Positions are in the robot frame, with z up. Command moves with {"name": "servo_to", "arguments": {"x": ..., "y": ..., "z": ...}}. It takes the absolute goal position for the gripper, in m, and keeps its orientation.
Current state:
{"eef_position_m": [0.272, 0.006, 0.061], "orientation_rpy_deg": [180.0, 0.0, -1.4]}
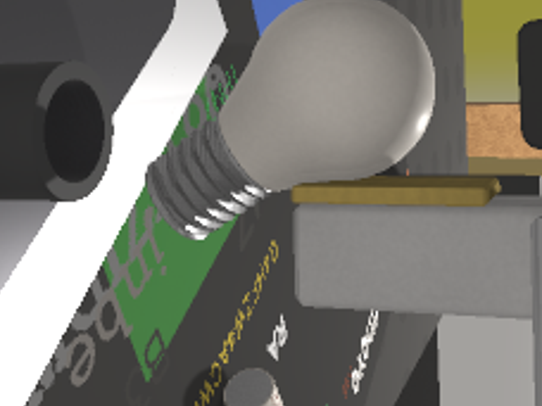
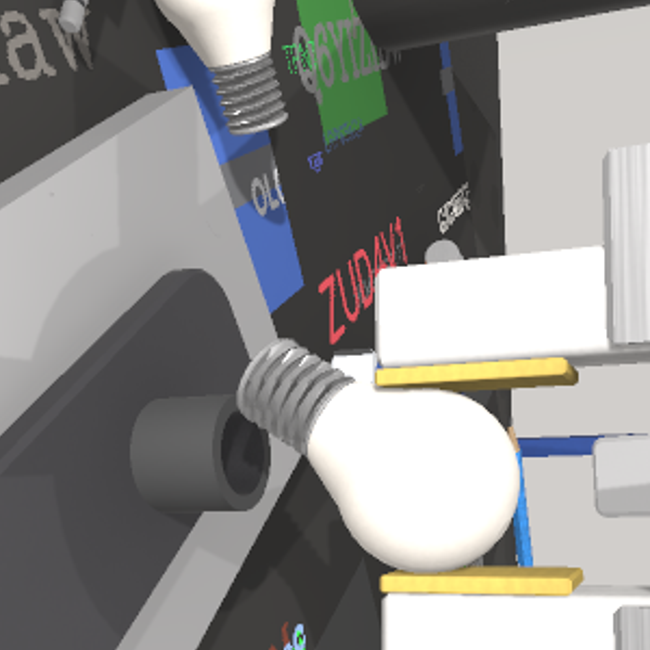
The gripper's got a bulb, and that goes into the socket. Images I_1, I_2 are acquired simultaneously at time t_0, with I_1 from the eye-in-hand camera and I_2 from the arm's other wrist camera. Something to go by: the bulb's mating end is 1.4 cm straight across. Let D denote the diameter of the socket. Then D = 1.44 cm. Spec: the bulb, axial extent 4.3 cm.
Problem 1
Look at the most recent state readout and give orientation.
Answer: [180.0, 0.0, -1.4]
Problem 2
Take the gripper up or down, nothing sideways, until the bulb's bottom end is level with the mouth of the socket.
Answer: {"name": "servo_to", "arguments": {"x": 0.272, "y": 0.006, "z": 0.051}}
